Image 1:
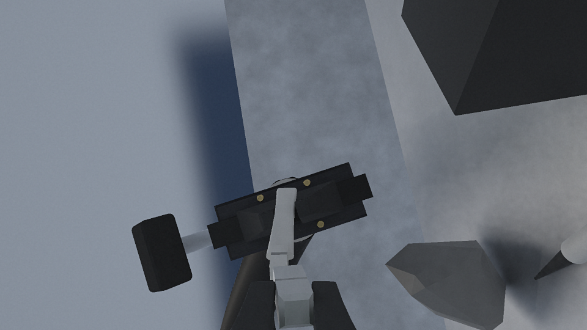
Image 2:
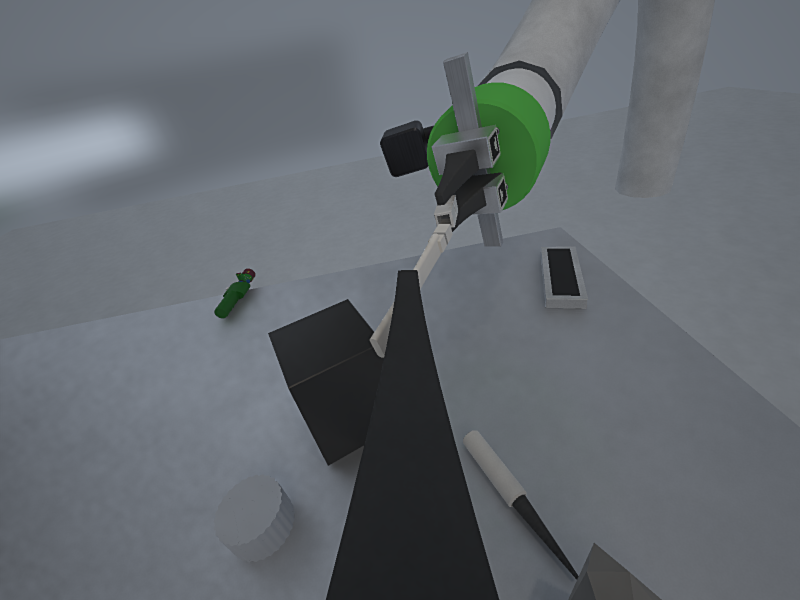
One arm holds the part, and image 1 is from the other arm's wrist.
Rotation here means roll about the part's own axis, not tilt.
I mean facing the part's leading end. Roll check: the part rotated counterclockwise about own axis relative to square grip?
No
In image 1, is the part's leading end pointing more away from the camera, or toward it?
Toward
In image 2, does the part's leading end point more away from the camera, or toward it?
Away
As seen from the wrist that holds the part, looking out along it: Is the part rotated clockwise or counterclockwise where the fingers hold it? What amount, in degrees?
15° counterclockwise
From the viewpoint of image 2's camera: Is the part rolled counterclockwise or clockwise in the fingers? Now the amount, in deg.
15° counterclockwise
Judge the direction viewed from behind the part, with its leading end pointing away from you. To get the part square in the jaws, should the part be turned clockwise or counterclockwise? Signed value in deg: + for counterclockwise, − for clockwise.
-15
